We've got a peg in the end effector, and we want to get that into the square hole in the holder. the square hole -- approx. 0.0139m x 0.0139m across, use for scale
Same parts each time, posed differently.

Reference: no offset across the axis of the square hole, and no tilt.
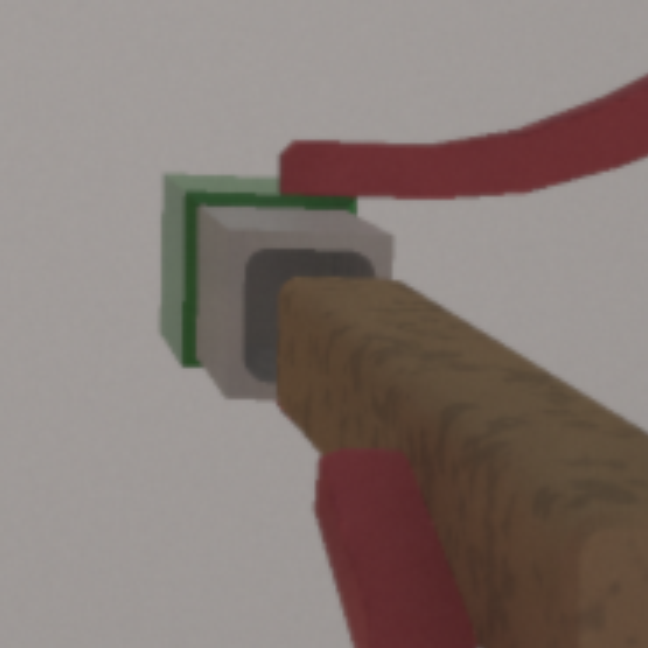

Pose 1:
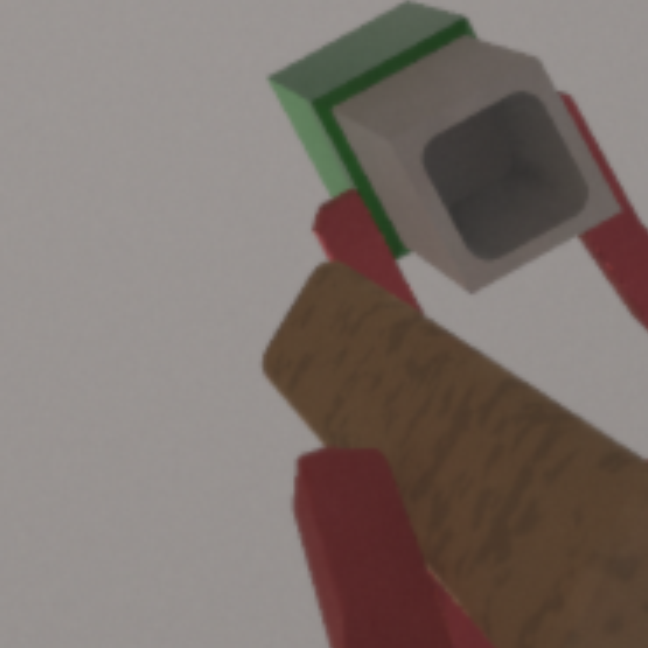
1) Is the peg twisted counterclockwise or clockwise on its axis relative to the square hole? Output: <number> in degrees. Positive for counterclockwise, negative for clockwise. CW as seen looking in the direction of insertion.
29
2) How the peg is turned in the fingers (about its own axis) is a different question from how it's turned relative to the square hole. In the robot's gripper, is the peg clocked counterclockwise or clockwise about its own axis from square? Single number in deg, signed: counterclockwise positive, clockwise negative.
-31
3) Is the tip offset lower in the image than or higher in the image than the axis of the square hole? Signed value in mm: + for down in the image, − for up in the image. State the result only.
15.0
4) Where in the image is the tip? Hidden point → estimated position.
(346, 348)

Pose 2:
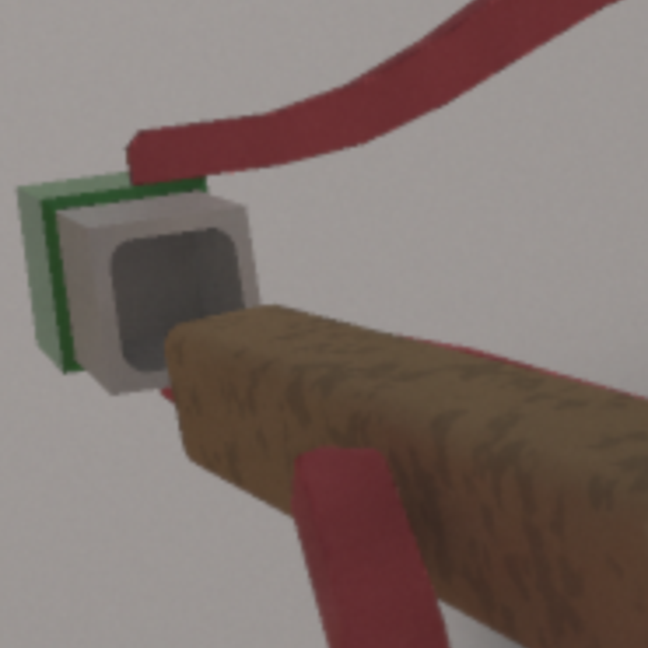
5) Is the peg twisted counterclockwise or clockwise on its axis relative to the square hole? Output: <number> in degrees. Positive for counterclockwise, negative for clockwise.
3
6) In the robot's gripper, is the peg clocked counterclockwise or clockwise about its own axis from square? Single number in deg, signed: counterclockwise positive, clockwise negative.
12
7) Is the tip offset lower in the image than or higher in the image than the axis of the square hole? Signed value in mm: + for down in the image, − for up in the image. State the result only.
5.2
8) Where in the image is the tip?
(237, 383)

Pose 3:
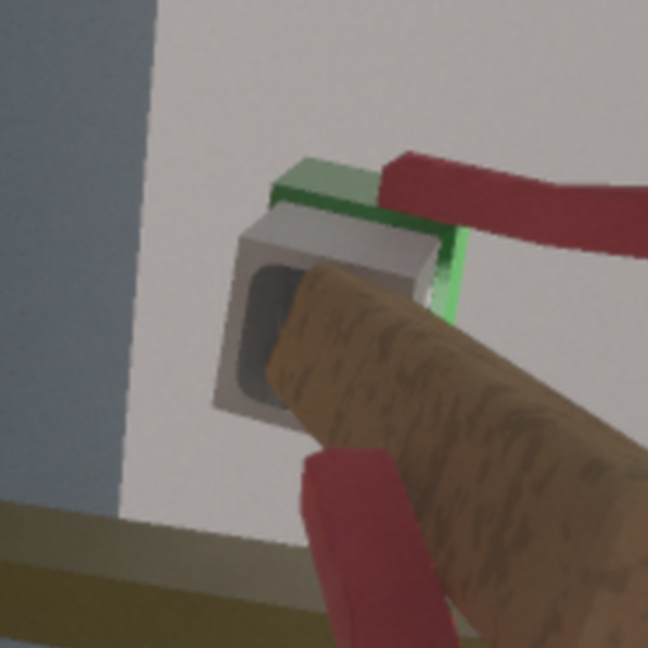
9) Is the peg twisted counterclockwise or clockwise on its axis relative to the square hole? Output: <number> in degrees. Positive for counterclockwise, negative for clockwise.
-13
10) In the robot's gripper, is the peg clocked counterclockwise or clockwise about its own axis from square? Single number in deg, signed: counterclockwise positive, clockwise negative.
-22
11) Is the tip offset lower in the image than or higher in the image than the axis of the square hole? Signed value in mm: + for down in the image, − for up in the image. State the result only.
-0.8
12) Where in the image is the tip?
(348, 348)

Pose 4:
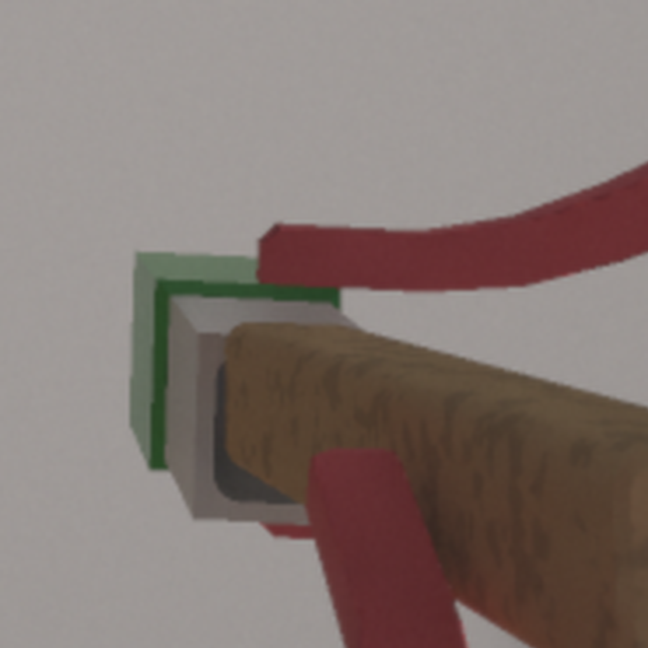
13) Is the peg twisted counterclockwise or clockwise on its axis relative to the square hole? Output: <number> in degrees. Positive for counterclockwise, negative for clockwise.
1
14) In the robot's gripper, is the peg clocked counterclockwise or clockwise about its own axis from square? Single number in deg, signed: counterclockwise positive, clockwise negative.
0
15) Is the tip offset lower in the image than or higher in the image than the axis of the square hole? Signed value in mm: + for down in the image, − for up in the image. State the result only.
-3.8
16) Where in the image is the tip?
(292, 395)

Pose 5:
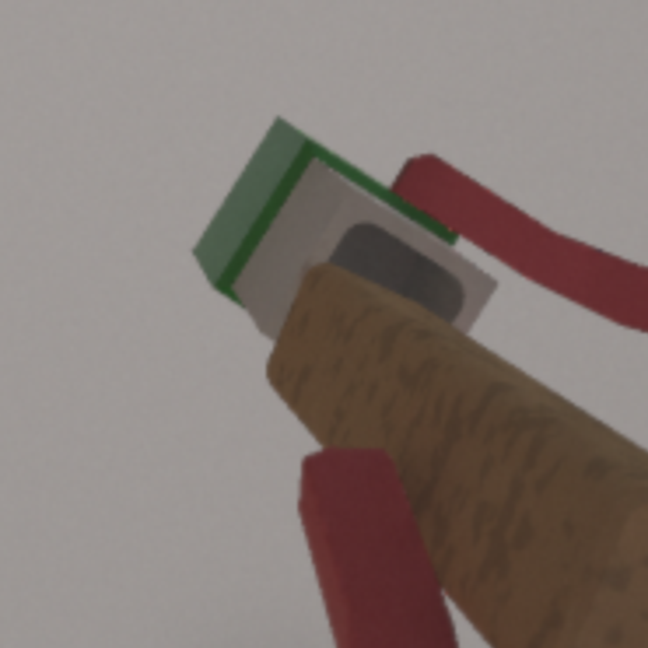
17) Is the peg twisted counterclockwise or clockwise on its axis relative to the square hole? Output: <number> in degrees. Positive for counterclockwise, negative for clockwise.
8
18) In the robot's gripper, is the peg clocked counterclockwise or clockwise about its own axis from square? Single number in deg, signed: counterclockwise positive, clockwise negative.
-23
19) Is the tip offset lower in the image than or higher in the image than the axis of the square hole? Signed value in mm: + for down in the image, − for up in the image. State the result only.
1.6
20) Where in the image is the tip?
(348, 348)

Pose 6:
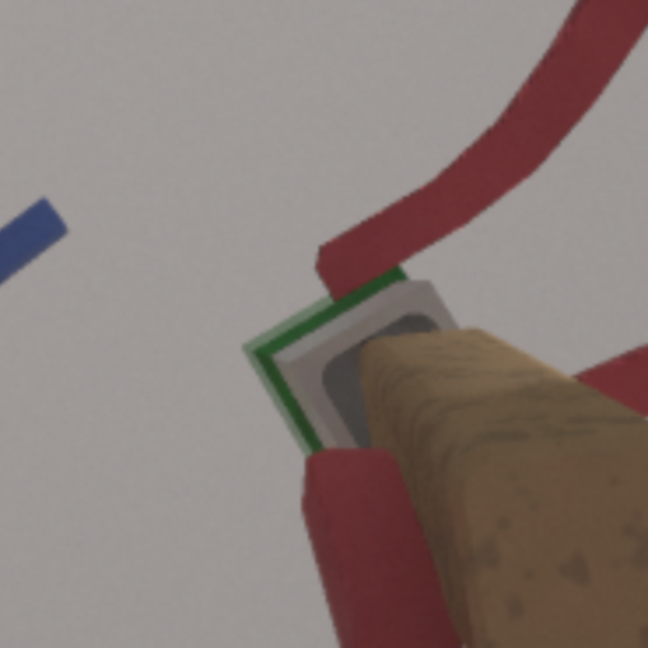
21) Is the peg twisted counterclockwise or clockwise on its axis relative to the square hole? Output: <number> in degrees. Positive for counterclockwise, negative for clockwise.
-23
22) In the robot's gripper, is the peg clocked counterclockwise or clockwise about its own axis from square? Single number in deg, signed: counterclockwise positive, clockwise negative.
9
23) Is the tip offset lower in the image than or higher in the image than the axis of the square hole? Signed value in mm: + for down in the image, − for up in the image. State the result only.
-0.2
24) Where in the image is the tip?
(436, 404)
